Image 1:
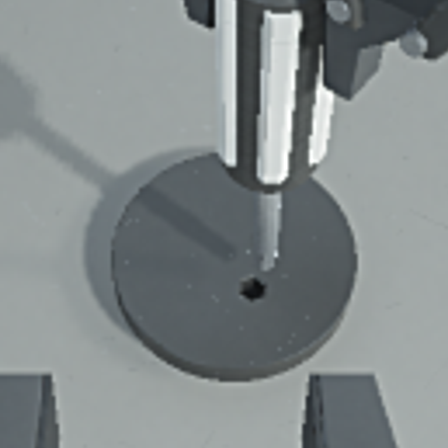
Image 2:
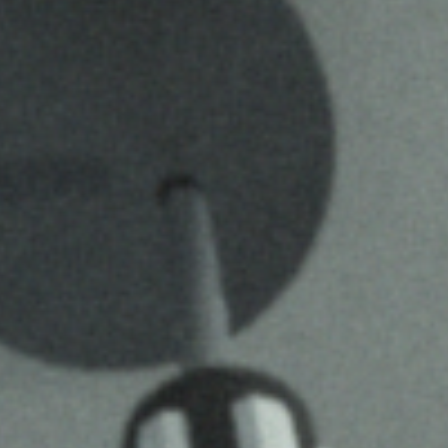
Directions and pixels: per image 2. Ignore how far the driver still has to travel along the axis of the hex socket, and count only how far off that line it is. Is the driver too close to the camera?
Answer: Yes.

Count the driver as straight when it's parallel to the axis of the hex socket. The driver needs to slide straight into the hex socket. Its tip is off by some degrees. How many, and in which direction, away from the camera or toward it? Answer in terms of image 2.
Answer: 2 degrees, toward the camera.
